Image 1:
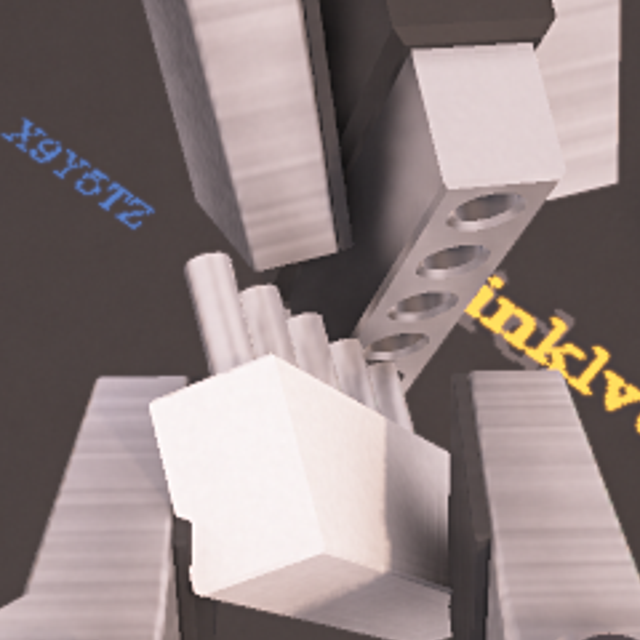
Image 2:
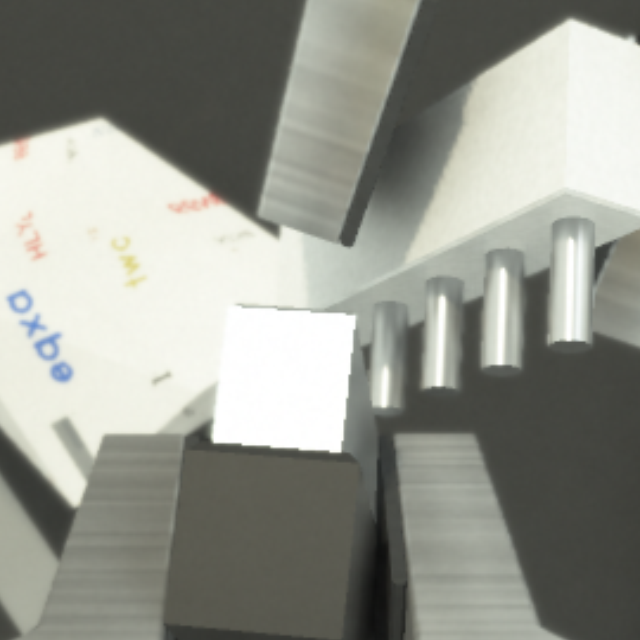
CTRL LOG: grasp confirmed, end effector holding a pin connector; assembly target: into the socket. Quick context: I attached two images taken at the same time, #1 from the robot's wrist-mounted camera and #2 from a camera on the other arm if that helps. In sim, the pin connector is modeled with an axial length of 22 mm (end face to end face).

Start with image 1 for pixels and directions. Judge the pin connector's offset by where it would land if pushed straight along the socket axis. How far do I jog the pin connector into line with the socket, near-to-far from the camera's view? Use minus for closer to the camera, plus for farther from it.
+3.8 mm

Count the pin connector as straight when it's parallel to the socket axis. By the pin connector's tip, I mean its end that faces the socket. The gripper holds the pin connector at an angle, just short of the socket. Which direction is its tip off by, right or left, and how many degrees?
Left, 3 degrees

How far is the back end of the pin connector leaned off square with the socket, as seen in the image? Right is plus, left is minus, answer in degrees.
3°

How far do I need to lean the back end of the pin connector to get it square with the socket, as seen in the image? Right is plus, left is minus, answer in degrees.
-3°

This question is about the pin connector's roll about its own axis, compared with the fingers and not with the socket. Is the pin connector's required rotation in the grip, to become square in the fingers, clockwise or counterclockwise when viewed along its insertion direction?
Clockwise

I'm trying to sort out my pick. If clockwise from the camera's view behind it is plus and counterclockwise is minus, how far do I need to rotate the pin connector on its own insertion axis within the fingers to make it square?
23°

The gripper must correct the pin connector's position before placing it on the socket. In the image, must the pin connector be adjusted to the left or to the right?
To the right

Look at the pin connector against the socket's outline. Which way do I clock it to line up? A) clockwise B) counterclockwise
A

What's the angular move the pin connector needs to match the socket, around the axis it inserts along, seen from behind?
36 degrees clockwise
